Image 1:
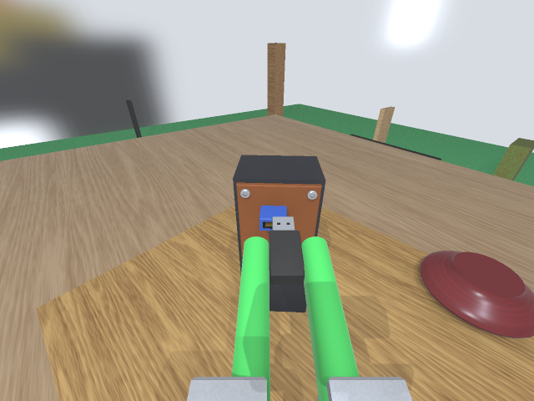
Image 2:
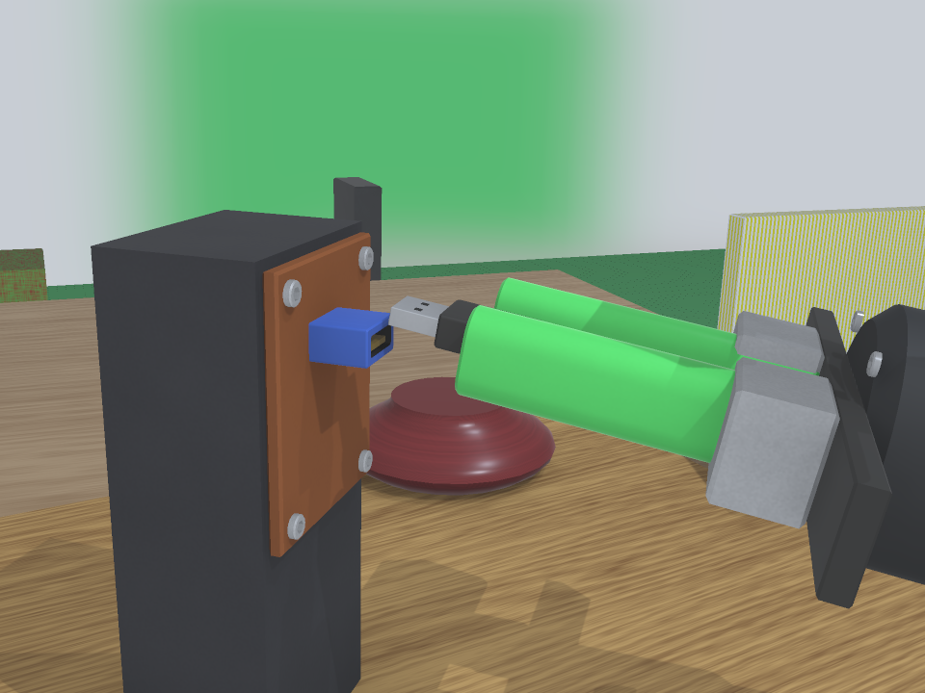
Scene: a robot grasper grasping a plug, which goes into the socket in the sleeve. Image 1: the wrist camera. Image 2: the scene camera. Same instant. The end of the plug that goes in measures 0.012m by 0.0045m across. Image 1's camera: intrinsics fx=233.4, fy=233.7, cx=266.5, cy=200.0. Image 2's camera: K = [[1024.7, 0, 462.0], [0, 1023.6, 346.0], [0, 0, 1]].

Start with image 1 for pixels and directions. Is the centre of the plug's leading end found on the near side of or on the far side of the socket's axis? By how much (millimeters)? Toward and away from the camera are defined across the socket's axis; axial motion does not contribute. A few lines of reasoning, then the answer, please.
Image 1: tip at [282, 219], socket at [273, 225]
Image 2: tip at [397, 309], socket at [381, 340]
Let g be the gap along the axis, d the offset away from image 1's camera, and s the offset to the right in image 1
s ≈ 5.7 mm
In image 1 it looks -3.8 mm out along the axis: 0.62 g + 0.79 d - 0.03 s = -3.8
In image 2 it looks 2.9 mm out along the axis: 0.94 g + 0.11 d + 0.33 s = 2.9
Solving: g = 1.8 mm, d = -6.0 mm
So: near side, 6.0 mm
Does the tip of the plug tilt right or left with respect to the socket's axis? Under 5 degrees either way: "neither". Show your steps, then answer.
Tip at [282, 219]
30 mm back along its center line: [285, 263]
If it were straight, that would be at [283, 257]
The difference has a component of 2.3 px right
At about 2.09 px/mm, that's 2.3 / 2.09 = 1.1 mm
Its back end leans asin(1.1 / 30) = 2° that way, so its tip points left
So: neither
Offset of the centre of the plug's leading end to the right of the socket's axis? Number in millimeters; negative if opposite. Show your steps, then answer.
Tip at [282, 219], socket at [273, 225]
Gap along the axis ≈ 1.9 mm
Pushed straight in, it lands at [282, 217]
Its miss has a component of 9.5 px right
Scale that way ≈ 1.68 px/mm
Offset = 9.5 / 1.68 = 5.7 mm
So: 5.7
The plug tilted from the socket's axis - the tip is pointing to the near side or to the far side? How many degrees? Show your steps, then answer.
Tip at [282, 219]
30 mm back along its center line: [285, 263]
If it were straight, that would be at [283, 257]
The difference has a component of 7.0 px to the far side
At about 1.48 px/mm, that's 7.0 / 1.48 = 4.7 mm
Its back end leans asin(4.7 / 30) = 9° that way, so its tip points to the near side
So: near side, 9 degrees
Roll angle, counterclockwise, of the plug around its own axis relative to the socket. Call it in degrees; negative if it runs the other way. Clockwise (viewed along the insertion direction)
0
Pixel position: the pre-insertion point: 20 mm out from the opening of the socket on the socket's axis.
[272, 248]
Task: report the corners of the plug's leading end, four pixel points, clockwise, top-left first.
[272, 216], [293, 216], [292, 221], [272, 221]
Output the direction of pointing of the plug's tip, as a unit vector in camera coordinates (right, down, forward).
[0.00, -0.66, 0.75]
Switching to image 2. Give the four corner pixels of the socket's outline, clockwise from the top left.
[370, 336], [391, 322], [391, 344], [370, 358]
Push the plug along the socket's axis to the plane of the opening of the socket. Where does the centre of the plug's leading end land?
[390, 309]
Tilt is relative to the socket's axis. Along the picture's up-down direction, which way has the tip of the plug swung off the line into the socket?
Upward
